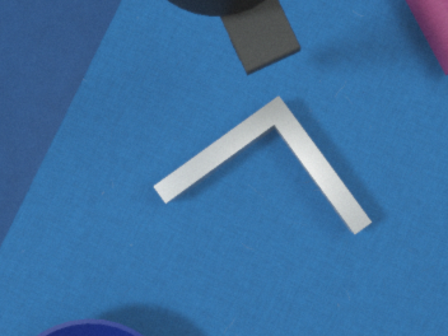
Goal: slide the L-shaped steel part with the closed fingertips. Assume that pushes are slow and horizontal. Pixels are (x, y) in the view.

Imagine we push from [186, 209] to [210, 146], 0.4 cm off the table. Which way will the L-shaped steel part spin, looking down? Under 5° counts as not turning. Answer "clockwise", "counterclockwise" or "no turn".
clockwise

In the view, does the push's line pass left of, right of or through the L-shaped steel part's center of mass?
Left of it
